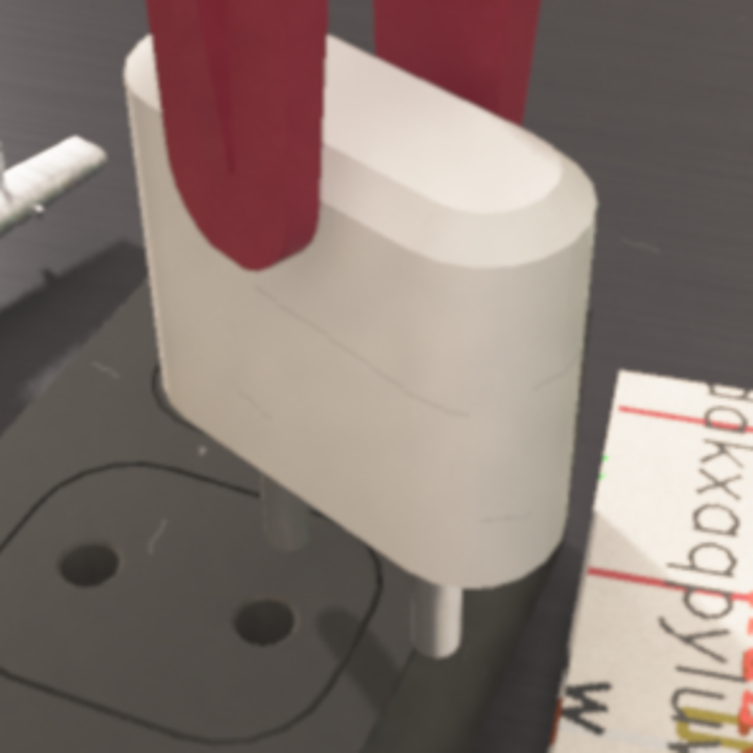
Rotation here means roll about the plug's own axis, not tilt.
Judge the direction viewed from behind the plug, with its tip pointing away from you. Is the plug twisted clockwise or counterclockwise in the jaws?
Counterclockwise

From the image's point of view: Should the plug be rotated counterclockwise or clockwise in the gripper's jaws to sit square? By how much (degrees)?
6° clockwise
